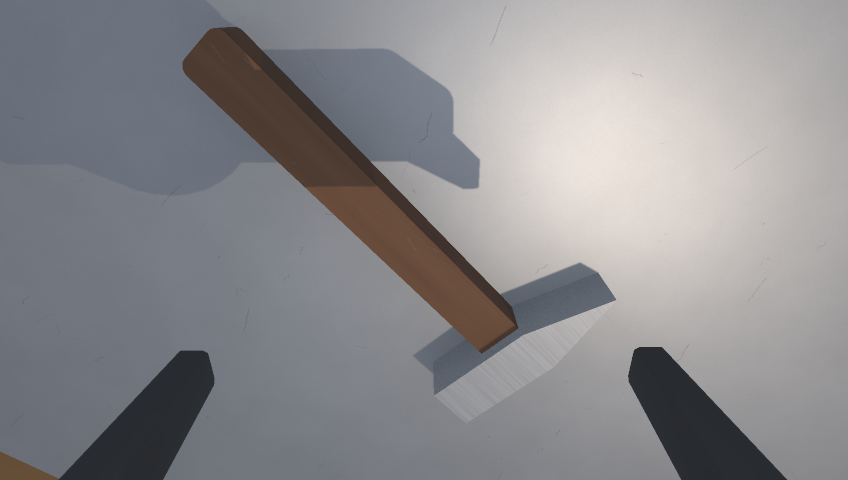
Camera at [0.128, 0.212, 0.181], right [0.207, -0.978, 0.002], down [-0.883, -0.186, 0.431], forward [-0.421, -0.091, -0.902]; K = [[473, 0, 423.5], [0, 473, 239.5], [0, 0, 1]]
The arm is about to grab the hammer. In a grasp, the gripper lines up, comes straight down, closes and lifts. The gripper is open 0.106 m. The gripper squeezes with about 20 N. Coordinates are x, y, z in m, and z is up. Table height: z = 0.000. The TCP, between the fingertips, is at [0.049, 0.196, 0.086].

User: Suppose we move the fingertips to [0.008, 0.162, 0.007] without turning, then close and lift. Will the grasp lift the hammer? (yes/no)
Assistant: yes

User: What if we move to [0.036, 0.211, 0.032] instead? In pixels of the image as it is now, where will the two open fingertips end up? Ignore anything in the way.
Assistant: [231, 287] and [520, 284]

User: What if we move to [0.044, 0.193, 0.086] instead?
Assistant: [224, 383] and [635, 380]

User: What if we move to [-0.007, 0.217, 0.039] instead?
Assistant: [204, 388] and [476, 386]

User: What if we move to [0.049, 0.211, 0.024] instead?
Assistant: [239, 246] and [525, 243]

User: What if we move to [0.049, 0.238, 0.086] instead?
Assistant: [36, 338] and [469, 335]

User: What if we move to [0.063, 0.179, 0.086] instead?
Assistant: [284, 335] and [718, 332]
